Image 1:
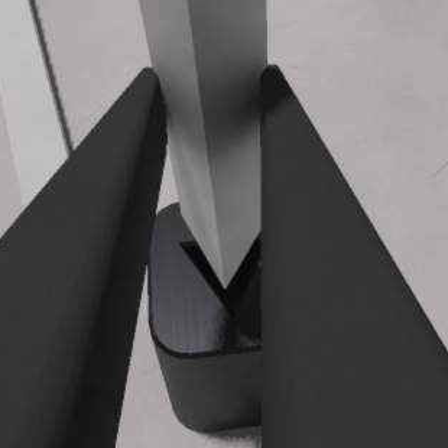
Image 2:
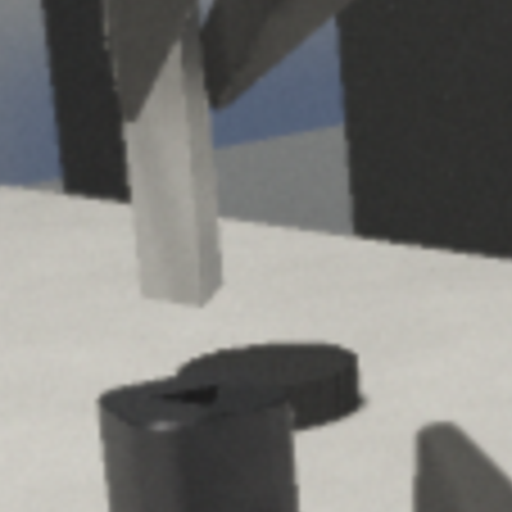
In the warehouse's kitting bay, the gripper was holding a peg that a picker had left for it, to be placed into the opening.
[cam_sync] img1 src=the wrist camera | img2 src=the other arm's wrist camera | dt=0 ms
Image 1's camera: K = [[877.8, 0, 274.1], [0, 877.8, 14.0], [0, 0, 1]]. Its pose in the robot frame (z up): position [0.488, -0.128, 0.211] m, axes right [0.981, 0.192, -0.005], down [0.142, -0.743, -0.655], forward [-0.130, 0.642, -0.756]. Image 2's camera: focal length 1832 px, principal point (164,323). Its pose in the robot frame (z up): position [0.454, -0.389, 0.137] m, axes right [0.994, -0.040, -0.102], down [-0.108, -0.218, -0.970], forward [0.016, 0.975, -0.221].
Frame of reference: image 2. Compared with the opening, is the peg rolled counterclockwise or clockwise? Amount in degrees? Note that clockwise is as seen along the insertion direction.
Clockwise, 5°

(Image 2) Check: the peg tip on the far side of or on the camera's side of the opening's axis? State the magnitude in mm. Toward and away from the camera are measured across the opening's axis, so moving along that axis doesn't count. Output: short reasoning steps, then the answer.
Image 2: lower end at (189,296), opening at (190,393)
Image 1: lower end at (225,238), opening at (228,263)
Let g be the gap along the axis, d the offset away from image 2's camera, and s the offset to the right in image 2
s ≈ 1.6 mm
In image 2 it looks 17.7 mm out along the axis: 0.97 g + 0.26 d = 17.7
In image 1 it looks 4.3 mm out along the axis: 0.43 g + 0.85 d - 0.31 s = 4.3
Solving: g = 19.4 mm, d = -4.2 mm
So: Camera's side, 4.2 mm

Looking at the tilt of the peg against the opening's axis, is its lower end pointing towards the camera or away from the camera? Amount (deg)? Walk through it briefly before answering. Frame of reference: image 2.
If it were straight, the peg would be seen about 78° from end-on
It's seen about 75° from end-on
Its upper end leans 78 - 75 = 3° towards the camera, so its lower end points away from the camera
So: Away, 3°

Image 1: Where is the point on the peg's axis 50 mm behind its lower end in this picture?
(207,83)

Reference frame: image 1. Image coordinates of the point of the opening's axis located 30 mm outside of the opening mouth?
(220,186)

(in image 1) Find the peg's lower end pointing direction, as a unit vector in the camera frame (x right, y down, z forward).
[0.00, 0.62, 0.79]

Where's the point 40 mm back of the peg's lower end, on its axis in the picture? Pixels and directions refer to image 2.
(169,80)

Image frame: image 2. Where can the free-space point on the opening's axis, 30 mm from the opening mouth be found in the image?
(174,237)

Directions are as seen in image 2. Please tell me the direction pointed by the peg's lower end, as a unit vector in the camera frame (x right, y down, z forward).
[0.09, 0.96, 0.27]

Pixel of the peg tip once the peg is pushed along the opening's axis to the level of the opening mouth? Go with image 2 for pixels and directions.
(199,398)

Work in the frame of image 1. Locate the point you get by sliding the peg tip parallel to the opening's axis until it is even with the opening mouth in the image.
(230,284)
